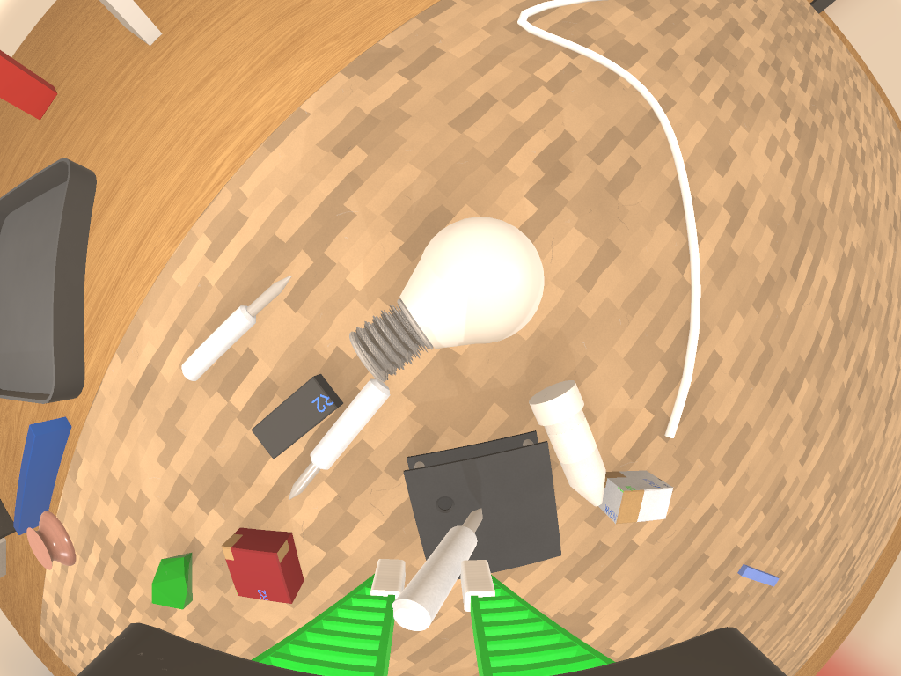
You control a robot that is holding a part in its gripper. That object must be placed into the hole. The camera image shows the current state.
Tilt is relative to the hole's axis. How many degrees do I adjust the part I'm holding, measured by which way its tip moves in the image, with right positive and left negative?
-19.9°

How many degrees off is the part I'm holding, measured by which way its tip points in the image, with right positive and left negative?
19.9°

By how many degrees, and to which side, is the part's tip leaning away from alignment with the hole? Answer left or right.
19.9 degrees, right

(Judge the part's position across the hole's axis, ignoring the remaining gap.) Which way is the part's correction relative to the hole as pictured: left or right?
Left

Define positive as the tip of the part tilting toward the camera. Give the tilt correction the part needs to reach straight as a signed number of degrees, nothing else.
4.9

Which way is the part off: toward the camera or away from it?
Away from the camera, 4.5 mm.
